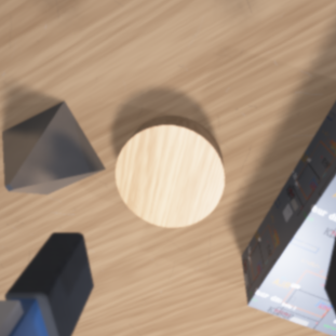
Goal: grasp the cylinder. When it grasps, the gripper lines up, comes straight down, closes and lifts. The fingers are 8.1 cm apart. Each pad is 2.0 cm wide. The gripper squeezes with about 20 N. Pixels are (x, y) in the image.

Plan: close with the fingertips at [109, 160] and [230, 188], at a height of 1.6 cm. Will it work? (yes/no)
yes
